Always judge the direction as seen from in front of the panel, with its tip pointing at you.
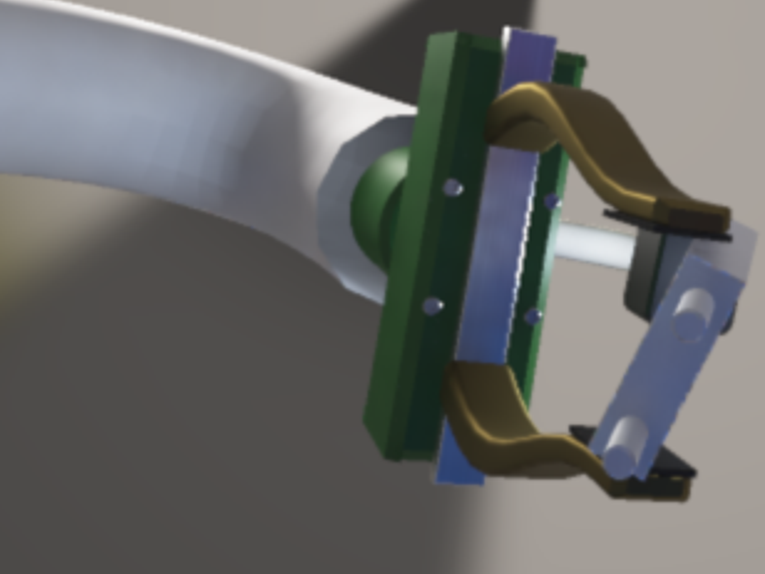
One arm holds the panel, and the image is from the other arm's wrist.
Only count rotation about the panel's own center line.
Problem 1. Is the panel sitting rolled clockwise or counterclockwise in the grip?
clockwise
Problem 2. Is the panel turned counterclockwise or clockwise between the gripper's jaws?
clockwise
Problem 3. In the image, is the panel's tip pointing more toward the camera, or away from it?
toward
